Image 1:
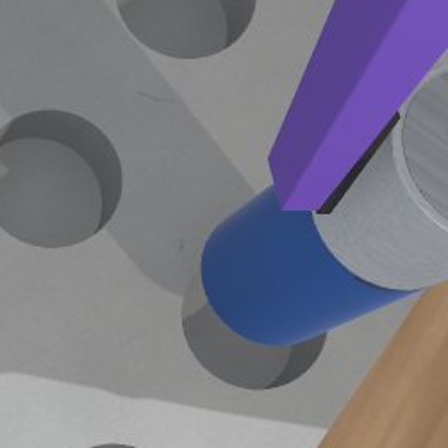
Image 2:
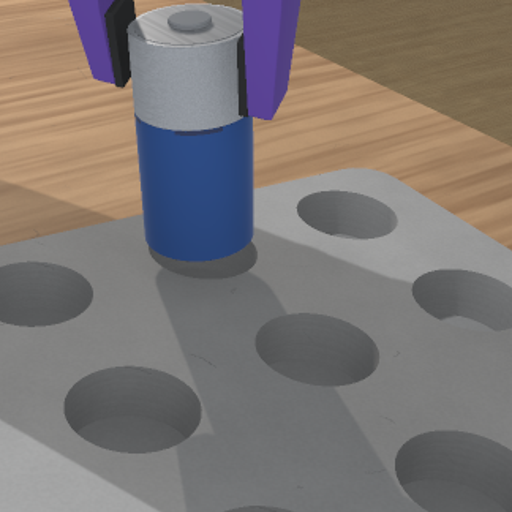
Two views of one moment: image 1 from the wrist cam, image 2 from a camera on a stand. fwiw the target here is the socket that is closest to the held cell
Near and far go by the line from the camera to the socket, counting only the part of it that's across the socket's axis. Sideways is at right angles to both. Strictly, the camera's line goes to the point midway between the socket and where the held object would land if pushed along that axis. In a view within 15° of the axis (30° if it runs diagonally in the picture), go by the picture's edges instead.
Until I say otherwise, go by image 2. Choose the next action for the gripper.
Tilt the held cell's rear end 7.1 degrees to the right, pivoting on its tip. Move the held cell 1.3 mm to the right and 5.7 mm away from the viewer. Then push it straight in.

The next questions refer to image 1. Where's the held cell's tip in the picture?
(269, 276)

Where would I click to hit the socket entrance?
(254, 317)

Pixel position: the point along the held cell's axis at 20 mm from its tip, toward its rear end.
(340, 235)

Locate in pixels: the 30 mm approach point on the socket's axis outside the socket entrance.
(341, 275)

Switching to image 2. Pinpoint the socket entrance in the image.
(203, 250)

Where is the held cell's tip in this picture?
(199, 233)

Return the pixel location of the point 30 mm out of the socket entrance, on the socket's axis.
(214, 136)

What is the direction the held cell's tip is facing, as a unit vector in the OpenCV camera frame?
[0.05, 0.78, 0.62]

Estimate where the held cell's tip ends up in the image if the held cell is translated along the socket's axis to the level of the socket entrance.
(196, 261)

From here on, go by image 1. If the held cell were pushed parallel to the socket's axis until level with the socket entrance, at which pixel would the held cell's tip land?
(250, 287)

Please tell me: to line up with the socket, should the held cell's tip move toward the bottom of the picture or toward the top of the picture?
down

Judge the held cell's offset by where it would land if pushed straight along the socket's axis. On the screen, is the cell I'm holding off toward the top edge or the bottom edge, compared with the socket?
top

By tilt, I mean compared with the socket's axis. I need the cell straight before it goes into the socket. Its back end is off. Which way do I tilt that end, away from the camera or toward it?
Toward the camera.

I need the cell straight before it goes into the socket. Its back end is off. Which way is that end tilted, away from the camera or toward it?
Away from the camera.
